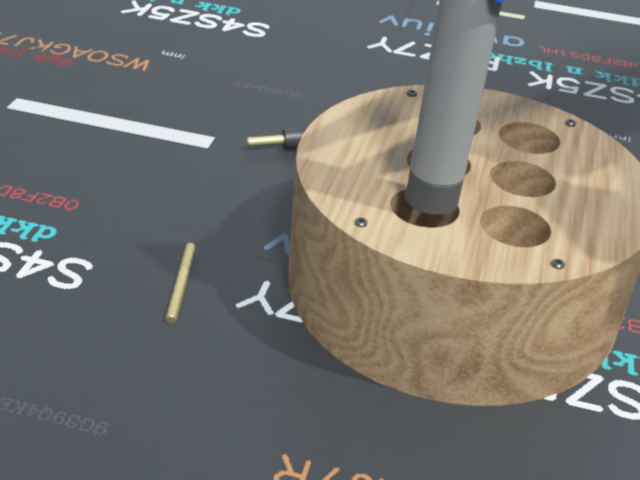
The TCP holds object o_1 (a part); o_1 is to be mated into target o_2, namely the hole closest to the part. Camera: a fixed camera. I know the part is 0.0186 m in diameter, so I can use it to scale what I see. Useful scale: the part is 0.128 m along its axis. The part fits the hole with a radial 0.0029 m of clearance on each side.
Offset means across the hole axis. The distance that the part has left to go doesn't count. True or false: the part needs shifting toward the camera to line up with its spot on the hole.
True

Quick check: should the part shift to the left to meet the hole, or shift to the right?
It should shift to the left.

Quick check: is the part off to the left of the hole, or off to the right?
It's off to the right.

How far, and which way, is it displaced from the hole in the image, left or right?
1.8 mm right
